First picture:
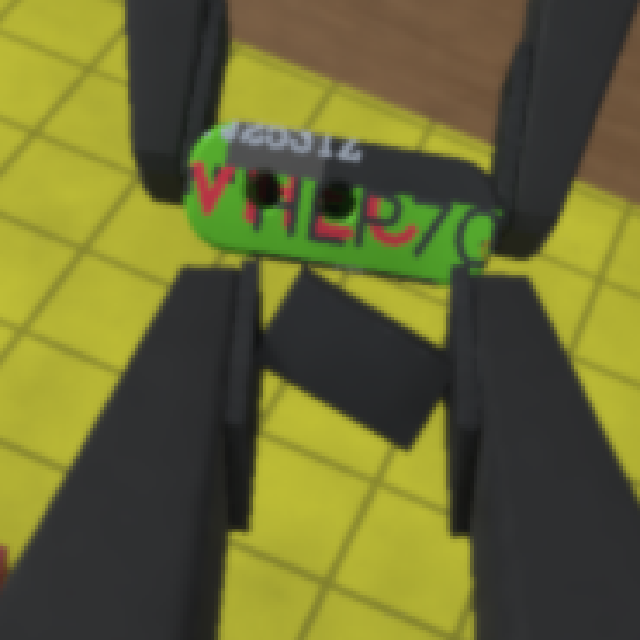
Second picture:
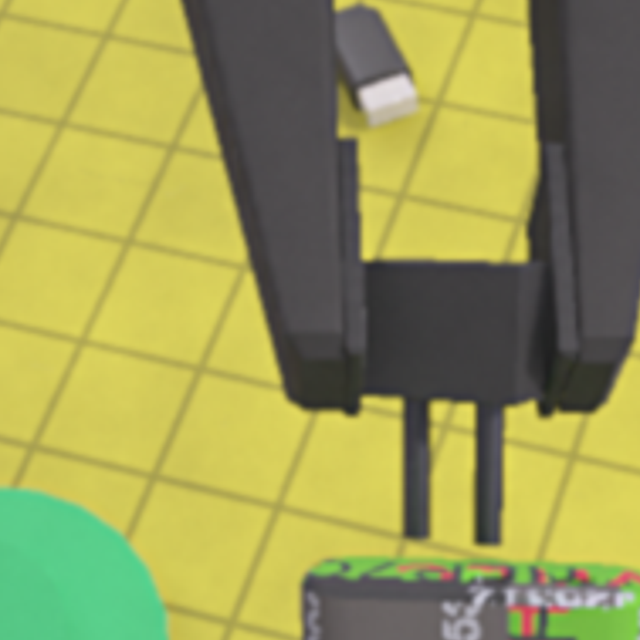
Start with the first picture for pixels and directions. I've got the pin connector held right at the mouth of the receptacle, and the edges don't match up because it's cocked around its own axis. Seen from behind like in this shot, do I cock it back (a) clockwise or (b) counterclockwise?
b

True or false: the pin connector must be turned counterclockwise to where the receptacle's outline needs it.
True

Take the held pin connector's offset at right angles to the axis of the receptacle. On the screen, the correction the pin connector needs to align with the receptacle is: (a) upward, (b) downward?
(a) upward

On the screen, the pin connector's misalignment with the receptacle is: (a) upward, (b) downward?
(b) downward

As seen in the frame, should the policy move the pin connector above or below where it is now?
Above

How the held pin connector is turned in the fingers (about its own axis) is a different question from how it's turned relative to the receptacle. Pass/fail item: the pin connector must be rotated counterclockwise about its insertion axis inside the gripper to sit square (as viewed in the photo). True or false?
True

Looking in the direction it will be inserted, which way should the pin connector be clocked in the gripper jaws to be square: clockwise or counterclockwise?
Counterclockwise

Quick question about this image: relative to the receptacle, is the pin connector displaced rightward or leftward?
It's displaced rightward.

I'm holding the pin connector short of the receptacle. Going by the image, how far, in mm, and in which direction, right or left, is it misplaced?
6 mm, right
